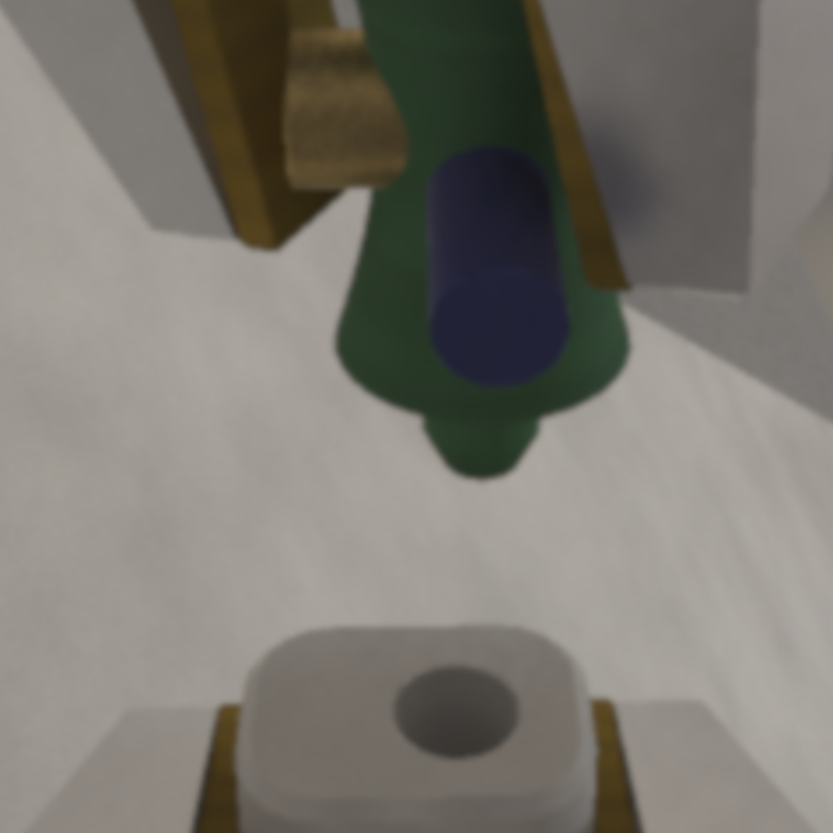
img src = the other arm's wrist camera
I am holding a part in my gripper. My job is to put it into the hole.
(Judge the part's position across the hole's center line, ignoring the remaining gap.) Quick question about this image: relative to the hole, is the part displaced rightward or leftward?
It's displaced rightward.
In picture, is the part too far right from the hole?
Yes
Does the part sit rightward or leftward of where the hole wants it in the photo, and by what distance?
Rightward, 1.3 mm
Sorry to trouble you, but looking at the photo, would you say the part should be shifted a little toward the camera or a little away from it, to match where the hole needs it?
away
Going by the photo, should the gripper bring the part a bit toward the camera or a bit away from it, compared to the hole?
A bit away from the camera, 0.9 mm.
